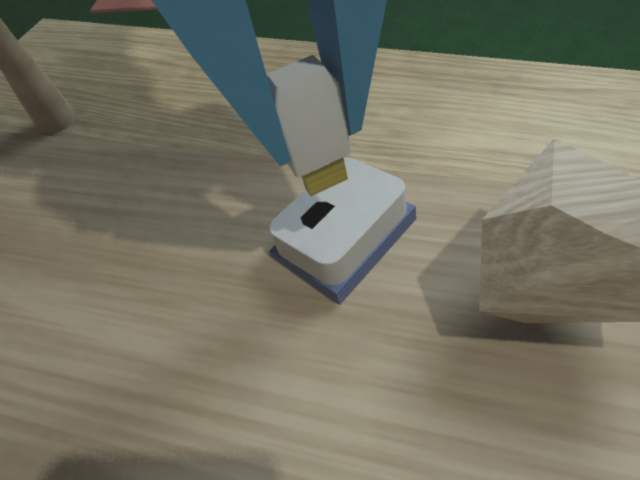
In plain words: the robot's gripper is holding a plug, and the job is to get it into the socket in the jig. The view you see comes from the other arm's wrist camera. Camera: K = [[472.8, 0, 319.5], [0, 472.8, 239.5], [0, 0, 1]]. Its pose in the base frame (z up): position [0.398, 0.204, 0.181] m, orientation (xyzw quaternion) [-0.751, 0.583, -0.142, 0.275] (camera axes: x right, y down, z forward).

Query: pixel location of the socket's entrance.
(316, 213)

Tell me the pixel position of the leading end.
(324, 181)

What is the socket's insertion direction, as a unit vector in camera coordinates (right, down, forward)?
[0.19, 0.63, 0.76]

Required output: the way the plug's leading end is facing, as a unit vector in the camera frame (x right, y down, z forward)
[0.19, 0.61, 0.77]

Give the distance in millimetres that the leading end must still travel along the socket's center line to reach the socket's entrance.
28.9 mm

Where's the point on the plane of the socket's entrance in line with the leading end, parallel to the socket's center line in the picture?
(337, 231)

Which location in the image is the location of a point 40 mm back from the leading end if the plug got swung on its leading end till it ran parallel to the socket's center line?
(301, 86)

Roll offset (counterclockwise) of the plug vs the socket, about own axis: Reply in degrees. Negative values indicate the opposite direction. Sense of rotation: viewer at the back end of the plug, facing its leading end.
-25

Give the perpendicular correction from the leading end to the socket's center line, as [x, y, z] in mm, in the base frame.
[8.6, 12.0, -1.5]

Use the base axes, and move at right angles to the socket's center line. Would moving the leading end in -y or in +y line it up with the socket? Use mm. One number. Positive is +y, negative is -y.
12.0

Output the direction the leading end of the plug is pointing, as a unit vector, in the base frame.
[-0.03, -0.10, -0.99]

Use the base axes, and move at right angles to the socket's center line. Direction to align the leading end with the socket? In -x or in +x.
+x

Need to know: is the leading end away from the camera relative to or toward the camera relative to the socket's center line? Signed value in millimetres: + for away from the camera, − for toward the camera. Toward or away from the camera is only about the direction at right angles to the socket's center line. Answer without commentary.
-13.2
